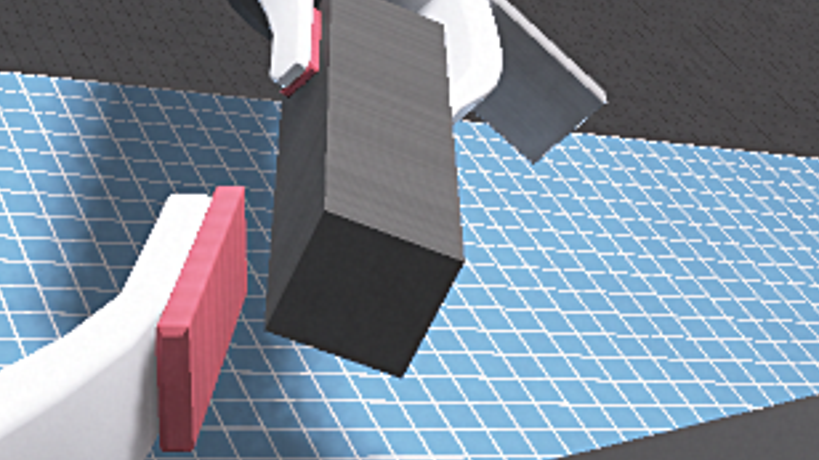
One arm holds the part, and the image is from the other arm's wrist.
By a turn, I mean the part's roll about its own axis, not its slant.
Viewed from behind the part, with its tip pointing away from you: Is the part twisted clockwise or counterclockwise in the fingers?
Clockwise
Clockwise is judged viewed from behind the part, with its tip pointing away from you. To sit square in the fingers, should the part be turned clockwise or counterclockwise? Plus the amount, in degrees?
21° counterclockwise
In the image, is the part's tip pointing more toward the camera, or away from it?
Toward
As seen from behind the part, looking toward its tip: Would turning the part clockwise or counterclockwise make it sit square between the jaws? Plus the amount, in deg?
21° counterclockwise
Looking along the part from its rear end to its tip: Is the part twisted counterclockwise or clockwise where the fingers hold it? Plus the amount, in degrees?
21° clockwise
